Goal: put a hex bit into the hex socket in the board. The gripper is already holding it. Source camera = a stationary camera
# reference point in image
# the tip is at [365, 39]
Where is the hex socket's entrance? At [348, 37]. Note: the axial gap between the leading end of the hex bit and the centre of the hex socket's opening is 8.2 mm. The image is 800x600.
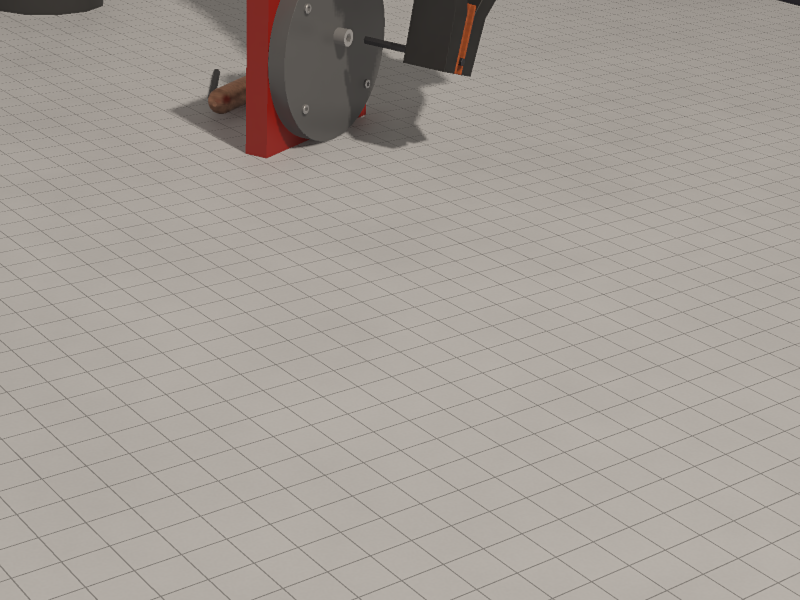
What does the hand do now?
Tilt the hex bit's rear end 2° toward the top of the picture, pivoting on its tip. Turn it 16° anticlockwise, as seen from its rear end. Then guide it straight in.

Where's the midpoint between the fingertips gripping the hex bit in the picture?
[437, 69]

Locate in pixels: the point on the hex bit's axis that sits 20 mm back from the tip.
[406, 49]

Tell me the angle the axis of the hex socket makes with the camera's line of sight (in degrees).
60

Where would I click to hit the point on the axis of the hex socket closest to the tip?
[364, 41]

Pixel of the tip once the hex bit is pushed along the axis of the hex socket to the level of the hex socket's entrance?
[349, 36]
